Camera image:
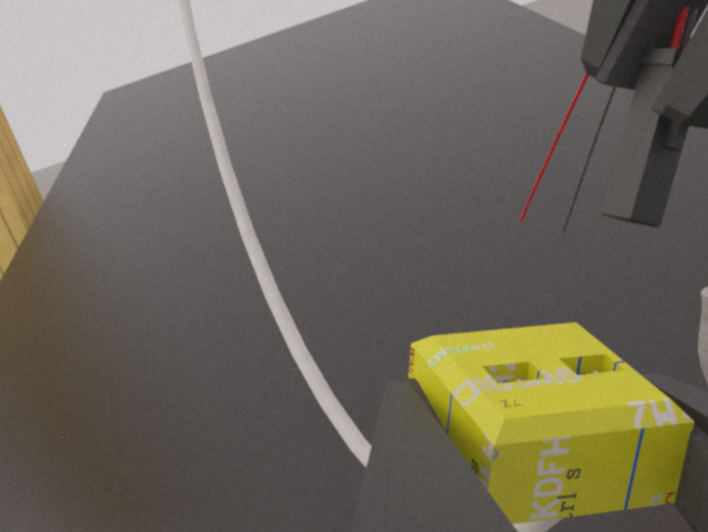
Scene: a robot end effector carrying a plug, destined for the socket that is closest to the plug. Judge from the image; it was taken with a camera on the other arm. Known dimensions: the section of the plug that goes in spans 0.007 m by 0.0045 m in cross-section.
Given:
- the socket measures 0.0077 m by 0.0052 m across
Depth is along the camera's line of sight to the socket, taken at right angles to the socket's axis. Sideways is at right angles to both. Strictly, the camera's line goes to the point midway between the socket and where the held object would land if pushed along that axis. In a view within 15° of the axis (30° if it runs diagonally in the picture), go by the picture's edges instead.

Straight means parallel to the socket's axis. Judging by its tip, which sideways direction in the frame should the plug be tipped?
Right

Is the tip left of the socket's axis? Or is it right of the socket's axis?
Right

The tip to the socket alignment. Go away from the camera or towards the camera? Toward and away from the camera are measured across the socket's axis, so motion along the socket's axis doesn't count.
Away

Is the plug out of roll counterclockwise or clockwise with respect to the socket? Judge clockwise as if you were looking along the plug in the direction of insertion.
Counterclockwise

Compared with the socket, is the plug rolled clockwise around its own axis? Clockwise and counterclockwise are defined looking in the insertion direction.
No

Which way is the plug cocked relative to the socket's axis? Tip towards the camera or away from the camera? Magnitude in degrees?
20° towards

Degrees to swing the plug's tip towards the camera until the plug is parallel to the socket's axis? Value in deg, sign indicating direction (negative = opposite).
-20

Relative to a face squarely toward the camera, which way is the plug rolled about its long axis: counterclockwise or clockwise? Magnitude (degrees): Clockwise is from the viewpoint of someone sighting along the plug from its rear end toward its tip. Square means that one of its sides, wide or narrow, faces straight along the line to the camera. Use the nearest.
34° clockwise

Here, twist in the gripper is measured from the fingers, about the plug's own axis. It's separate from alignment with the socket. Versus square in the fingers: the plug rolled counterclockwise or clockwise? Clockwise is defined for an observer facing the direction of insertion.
Clockwise
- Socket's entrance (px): [591, 364]
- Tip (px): [629, 221]
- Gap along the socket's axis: 2.37 cm
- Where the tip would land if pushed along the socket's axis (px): [600, 375]
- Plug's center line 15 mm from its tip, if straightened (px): [650, 111]
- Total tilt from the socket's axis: 21°
